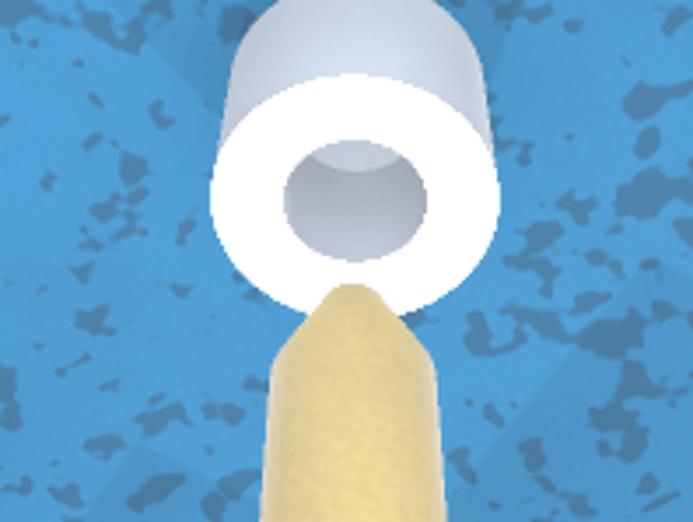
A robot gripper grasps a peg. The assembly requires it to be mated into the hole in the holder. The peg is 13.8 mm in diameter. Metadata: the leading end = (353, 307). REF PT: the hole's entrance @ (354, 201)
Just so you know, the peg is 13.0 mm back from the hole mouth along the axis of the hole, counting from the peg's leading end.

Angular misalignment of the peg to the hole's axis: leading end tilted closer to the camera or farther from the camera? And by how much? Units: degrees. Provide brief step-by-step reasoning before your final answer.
If it were straight, the peg would be seen about 41° from end-on
It's seen about 43° from end-on
Its rear end leans 43 - 41 = 2° farther from the camera, so its leading end points closer to the camera
=> closer, 2°
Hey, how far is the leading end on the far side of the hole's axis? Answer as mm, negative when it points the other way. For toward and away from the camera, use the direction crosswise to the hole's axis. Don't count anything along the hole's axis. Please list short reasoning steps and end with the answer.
Leading end at (353, 307), hole at (354, 201)
Gap along the axis ≈ 13.0 mm
Pushed straight in, it lands at (354, 211)
Its miss has a component of 9.3 px farther from the camera
Scale that way ≈ 8.68 px/mm
Offset = 9.3 / 8.68 = 1.1 mm
=> 1.1
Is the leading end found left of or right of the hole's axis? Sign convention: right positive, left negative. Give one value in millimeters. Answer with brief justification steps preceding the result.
Leading end at (353, 307), hole at (354, 201)
Gap along the axis ≈ 13.0 mm
Pushed straight in, it lands at (354, 211)
Its miss has a component of 0.3 px left
Scale that way ≈ 10.25 px/mm
Offset = 0.3 / 10.25 = 0.0 mm
=> 0.0
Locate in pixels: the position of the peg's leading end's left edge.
(321, 307)
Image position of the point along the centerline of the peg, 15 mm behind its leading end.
(353, 452)
